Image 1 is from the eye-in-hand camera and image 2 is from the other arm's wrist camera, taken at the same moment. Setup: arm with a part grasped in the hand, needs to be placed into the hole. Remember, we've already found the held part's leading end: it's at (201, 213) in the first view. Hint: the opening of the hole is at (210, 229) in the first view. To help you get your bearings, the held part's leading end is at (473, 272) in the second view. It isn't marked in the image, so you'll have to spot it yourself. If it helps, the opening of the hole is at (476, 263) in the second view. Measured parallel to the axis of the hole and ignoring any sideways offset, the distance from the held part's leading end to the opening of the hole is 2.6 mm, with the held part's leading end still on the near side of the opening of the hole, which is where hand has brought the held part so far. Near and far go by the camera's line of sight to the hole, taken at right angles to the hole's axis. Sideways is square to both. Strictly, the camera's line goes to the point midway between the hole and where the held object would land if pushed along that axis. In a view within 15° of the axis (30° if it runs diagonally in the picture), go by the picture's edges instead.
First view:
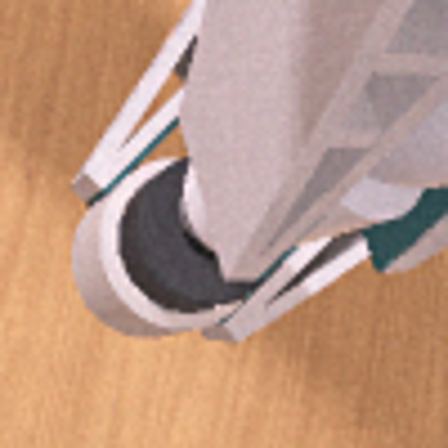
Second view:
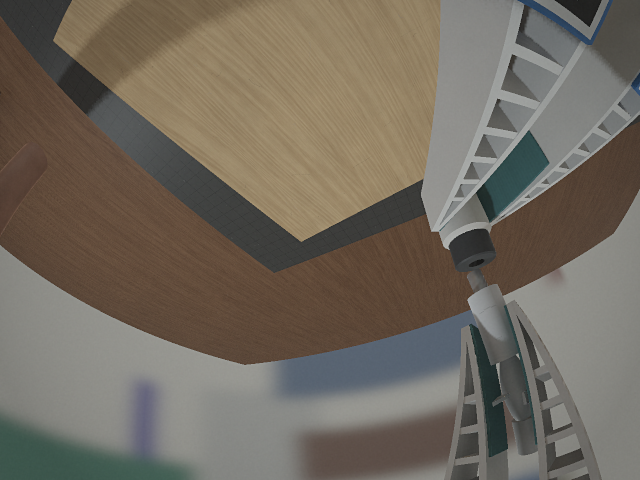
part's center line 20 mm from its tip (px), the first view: (323, 165)
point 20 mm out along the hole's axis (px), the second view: (494, 329)

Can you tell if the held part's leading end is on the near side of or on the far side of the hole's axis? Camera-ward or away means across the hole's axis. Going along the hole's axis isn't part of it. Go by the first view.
near side

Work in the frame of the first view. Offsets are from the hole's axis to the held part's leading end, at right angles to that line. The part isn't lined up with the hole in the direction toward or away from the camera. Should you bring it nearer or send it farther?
Farther

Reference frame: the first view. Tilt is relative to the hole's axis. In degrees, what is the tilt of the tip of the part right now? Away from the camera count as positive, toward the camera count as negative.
-8°
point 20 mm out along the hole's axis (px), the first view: (295, 186)
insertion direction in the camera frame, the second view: [-0.06, -0.86, 0.50]
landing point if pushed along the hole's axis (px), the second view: (470, 264)
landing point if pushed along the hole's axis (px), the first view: (192, 218)
